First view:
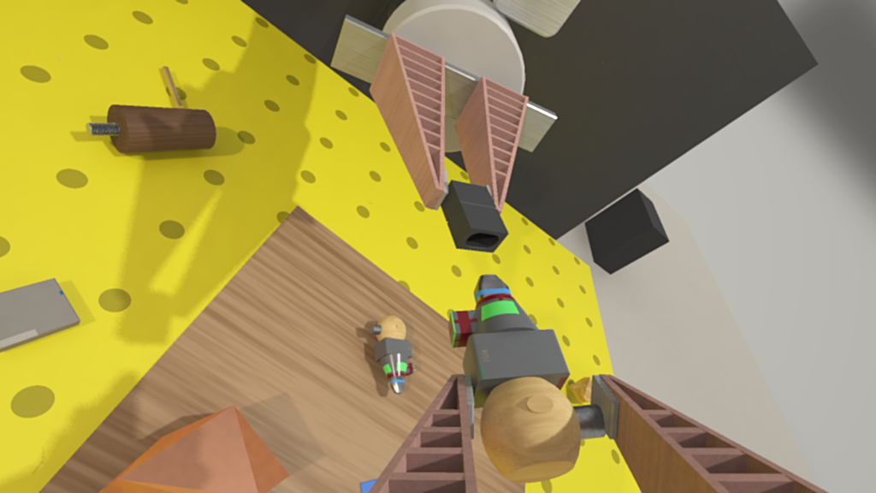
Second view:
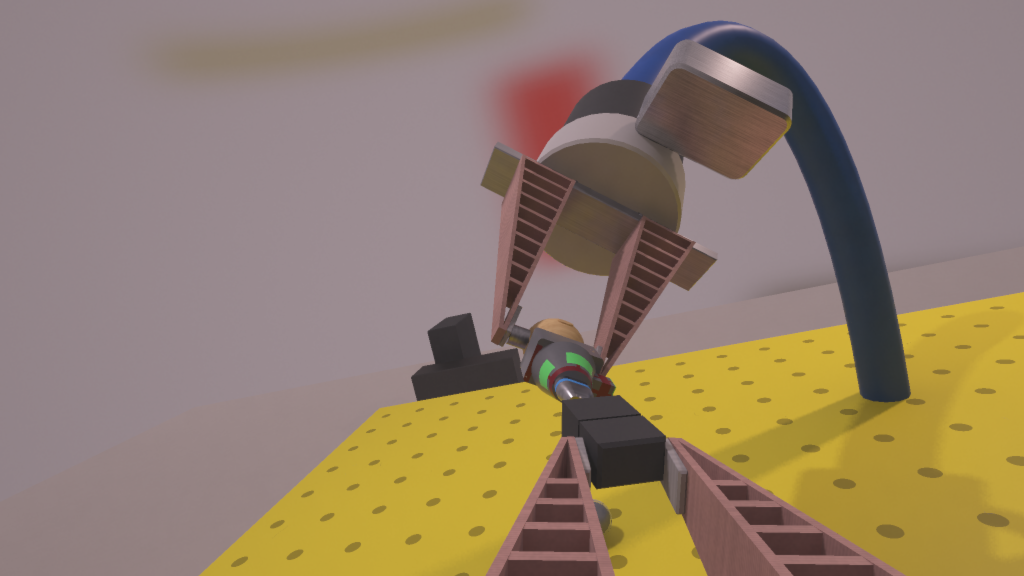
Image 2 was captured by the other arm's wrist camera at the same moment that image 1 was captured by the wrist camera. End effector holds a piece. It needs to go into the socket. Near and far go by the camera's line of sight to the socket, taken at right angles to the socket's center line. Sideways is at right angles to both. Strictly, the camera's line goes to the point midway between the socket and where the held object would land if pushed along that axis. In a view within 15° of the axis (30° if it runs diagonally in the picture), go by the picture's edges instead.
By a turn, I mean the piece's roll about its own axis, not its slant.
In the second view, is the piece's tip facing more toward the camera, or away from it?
toward
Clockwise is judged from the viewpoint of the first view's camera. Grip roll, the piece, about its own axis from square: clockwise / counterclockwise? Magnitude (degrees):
clockwise, 6°
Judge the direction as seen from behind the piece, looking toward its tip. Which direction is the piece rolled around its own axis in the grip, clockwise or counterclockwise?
clockwise
